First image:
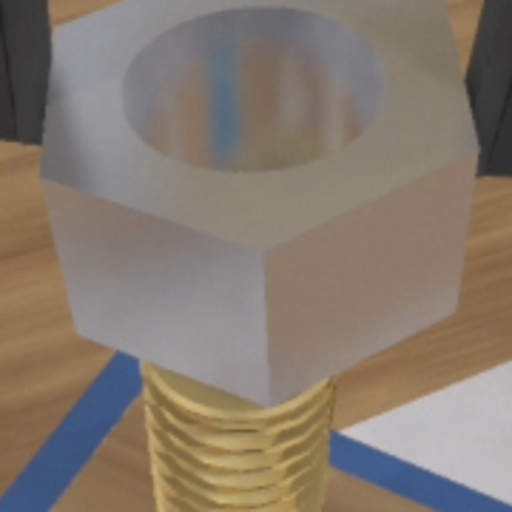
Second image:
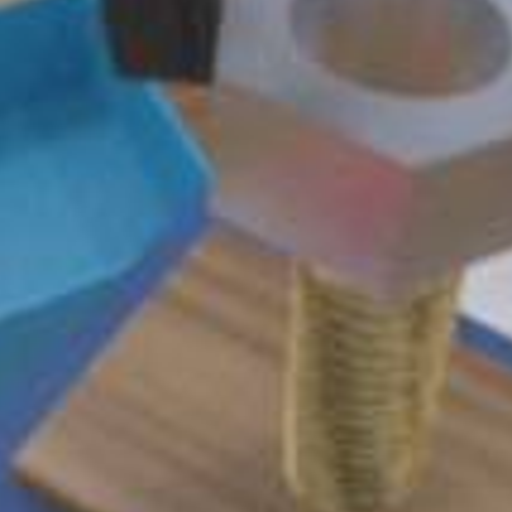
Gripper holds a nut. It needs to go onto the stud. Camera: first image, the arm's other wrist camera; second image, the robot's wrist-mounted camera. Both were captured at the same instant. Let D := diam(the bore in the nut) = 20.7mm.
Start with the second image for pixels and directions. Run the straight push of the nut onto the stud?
Not yet. Tilt the nut's tail end 3° left, pivoting on its leading end. Move the nut 1.7 mm right and 0.9 mm farther from the camera. Then push it straight on.
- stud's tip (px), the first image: [239, 338]
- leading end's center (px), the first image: [260, 249]
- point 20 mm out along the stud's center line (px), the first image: [241, 172]
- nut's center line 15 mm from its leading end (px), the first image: [254, 106]
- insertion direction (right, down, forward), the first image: [0.00, 0.56, 0.83]
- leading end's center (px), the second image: [375, 158]
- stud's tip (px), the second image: [383, 226]
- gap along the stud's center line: 10.8 mm
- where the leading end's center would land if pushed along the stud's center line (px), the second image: [367, 231]
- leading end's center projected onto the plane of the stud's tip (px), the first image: [258, 332]
